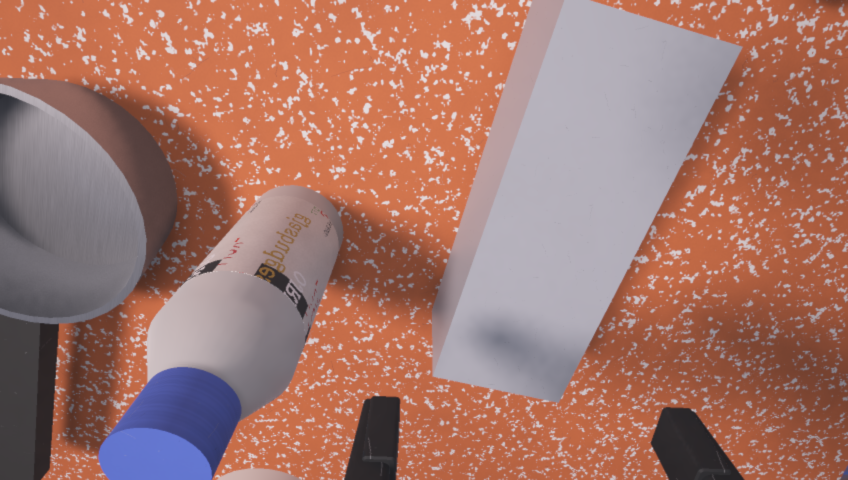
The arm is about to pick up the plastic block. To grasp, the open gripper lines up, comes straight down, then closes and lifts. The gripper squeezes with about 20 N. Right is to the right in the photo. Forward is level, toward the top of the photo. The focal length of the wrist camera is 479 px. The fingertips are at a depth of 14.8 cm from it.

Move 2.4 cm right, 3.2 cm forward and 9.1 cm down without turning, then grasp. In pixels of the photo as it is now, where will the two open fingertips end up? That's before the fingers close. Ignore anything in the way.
(462, 206) and (638, 214)

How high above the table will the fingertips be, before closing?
2.8 cm

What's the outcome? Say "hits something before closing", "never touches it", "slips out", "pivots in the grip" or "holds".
holds

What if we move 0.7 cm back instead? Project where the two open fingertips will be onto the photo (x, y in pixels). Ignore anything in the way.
(400, 431) and (651, 441)

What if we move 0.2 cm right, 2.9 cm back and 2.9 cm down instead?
(411, 411) and (613, 419)

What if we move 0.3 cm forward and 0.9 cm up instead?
(396, 430) and (669, 441)

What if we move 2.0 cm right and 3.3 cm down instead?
(460, 346) and (673, 355)

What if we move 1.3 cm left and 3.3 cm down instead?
(368, 346) and (581, 355)

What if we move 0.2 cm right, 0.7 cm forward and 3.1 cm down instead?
(409, 335) and (628, 344)

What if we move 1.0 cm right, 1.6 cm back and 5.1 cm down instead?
(431, 351) and (619, 358)

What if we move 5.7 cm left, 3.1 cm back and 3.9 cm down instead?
(268, 396) and (461, 403)
